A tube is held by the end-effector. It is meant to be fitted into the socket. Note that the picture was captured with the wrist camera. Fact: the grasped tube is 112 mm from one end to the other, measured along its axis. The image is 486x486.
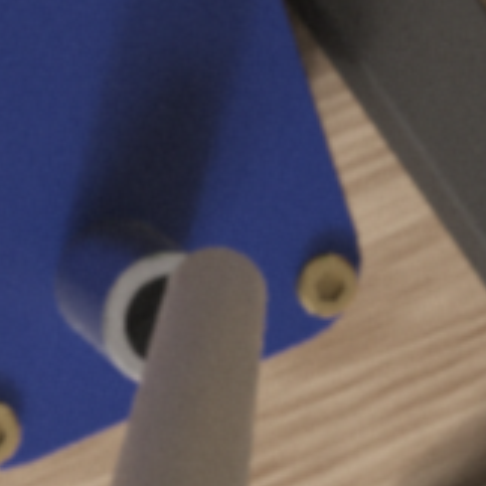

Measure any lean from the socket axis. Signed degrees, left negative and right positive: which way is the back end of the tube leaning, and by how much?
-20.7°
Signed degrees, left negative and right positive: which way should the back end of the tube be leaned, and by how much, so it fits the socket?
+20.7°
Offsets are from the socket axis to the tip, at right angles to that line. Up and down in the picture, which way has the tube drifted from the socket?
Up
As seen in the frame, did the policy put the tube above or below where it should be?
Above
